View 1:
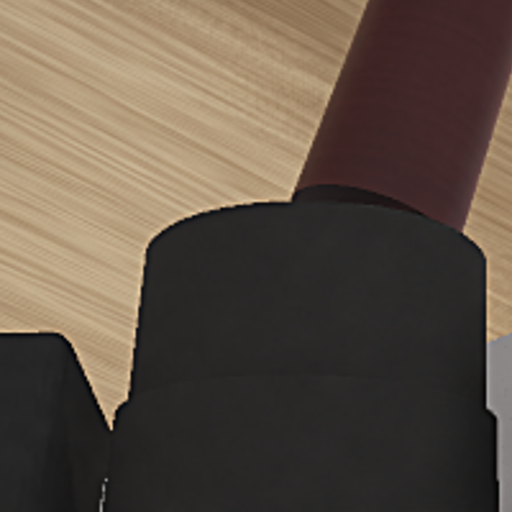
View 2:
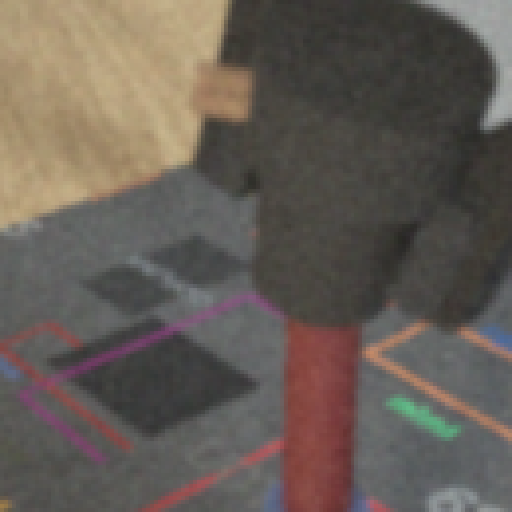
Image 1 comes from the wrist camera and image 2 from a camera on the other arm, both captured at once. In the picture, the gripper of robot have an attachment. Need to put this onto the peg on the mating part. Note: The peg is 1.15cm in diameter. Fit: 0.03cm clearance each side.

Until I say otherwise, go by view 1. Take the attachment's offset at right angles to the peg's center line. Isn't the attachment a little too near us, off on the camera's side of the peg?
Yes
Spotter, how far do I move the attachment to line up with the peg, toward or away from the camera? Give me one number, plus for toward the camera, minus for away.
-1.3 mm
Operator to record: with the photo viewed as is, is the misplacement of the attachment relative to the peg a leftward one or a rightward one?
Leftward
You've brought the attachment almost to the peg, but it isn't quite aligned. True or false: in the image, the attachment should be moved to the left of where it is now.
False
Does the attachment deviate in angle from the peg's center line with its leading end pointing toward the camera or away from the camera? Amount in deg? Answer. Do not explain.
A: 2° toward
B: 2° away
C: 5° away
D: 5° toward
A
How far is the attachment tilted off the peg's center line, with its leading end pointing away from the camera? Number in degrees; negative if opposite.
-2
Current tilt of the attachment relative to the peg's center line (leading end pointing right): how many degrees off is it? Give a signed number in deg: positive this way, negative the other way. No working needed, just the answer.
-17
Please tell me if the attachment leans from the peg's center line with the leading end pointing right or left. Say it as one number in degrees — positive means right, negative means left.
-17
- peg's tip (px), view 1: [372, 229]
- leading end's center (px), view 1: [317, 258]
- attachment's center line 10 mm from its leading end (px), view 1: [308, 422]
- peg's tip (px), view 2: [324, 308]
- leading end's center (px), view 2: [321, 277]
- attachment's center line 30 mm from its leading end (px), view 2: [363, 112]
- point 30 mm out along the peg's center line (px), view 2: [333, 116]
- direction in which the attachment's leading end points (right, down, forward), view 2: [-0.09, 0.65, 0.75]
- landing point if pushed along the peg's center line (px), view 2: [320, 298]
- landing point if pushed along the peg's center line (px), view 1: [336, 208]
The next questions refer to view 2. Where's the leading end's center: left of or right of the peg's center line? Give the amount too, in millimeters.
left, 0.8 mm
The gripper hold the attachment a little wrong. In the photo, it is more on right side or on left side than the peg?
Left side
